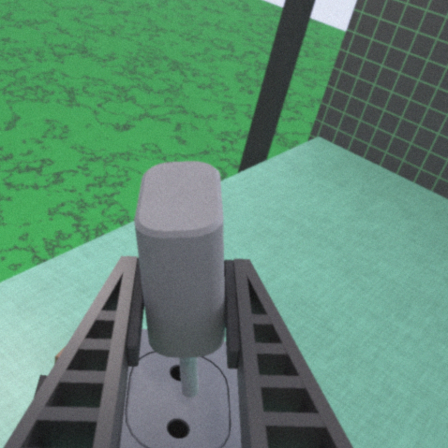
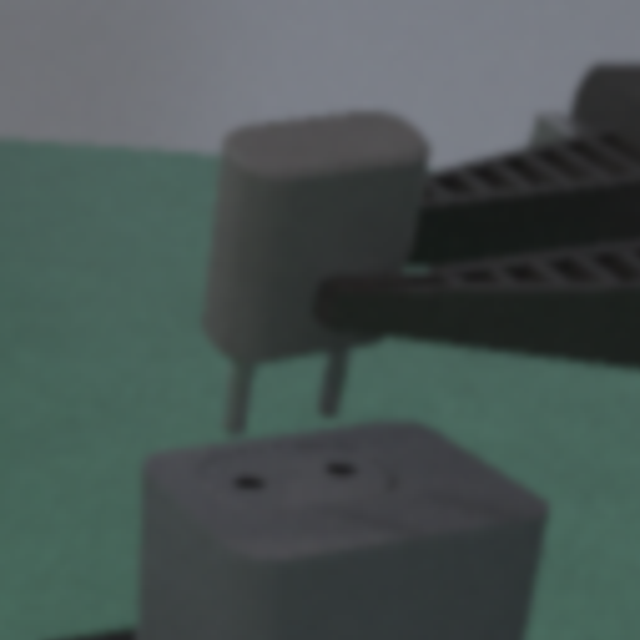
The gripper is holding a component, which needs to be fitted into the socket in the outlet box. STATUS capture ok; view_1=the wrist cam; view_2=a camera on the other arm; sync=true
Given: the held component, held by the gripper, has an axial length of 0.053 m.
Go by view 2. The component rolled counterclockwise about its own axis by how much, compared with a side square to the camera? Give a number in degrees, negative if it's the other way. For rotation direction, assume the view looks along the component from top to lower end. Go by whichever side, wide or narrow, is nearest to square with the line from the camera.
30
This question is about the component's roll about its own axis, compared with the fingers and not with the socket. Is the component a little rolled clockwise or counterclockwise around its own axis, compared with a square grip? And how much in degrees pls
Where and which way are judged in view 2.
0 degrees
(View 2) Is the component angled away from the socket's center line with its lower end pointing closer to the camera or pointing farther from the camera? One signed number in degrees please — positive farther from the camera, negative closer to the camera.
13
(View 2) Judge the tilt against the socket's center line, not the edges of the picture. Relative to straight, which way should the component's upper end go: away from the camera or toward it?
Its upper end should go away from the camera.
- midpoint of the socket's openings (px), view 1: (179, 399)
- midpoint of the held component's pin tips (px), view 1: (190, 365)
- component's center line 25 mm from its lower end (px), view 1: (186, 293)
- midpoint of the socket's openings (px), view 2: (295, 475)
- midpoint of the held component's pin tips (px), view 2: (281, 421)
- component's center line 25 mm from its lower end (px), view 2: (301, 298)
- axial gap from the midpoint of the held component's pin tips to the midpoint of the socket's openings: 10.7 mm
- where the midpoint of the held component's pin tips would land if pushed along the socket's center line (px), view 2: (276, 476)
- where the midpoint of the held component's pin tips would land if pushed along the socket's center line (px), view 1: (183, 390)
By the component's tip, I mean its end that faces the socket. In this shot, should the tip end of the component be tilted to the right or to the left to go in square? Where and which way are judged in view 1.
It should be tilted to the left.
